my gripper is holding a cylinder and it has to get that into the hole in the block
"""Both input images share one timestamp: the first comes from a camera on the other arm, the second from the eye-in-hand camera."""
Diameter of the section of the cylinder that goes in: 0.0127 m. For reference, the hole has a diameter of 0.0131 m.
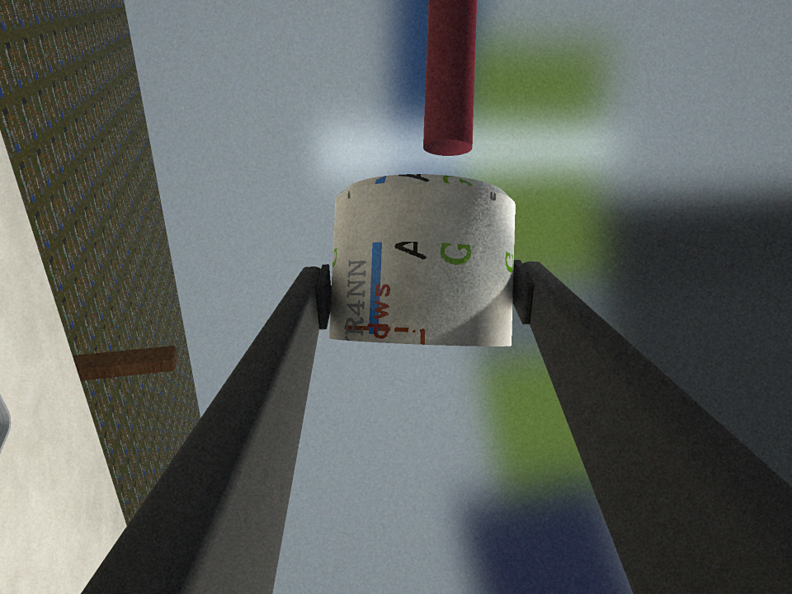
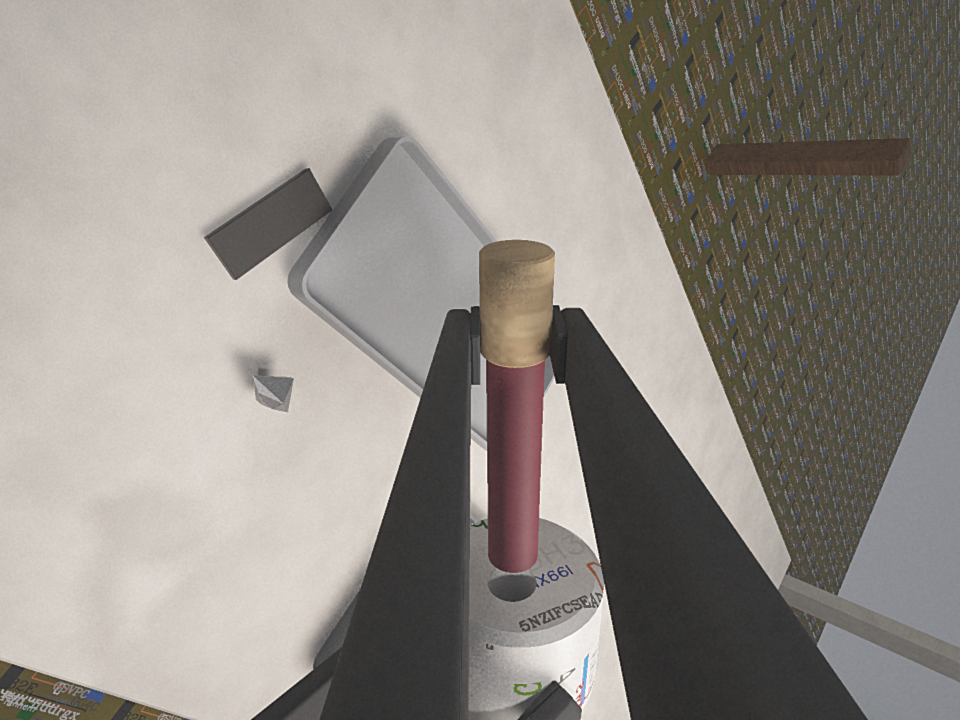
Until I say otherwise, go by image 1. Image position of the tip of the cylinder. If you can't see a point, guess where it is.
(447,148)
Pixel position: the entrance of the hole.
(439,193)
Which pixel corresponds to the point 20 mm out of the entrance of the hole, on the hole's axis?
(442,117)
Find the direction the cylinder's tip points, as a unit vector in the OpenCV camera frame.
[-0.04, 1.00, -0.05]
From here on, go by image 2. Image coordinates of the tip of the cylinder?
(512,554)
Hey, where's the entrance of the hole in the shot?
(511,582)
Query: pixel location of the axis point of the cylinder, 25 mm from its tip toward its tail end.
(513,475)
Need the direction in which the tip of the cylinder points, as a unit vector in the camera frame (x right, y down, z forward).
[0.01, 0.89, 0.46]
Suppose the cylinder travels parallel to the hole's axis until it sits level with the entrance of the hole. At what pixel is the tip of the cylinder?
(512,587)
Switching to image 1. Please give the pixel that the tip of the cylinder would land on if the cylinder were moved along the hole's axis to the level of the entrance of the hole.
(446,192)
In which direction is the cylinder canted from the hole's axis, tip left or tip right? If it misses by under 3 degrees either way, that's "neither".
neither
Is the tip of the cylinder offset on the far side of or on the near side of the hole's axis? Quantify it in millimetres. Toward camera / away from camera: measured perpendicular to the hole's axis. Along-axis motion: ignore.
0.7 mm to the near side
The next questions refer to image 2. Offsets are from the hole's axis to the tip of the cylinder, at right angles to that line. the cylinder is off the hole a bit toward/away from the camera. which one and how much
toward, 1.7 mm
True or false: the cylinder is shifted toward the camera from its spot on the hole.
True
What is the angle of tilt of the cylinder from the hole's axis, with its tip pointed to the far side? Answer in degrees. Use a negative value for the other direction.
0
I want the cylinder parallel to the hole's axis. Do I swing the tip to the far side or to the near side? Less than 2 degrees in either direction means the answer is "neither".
neither
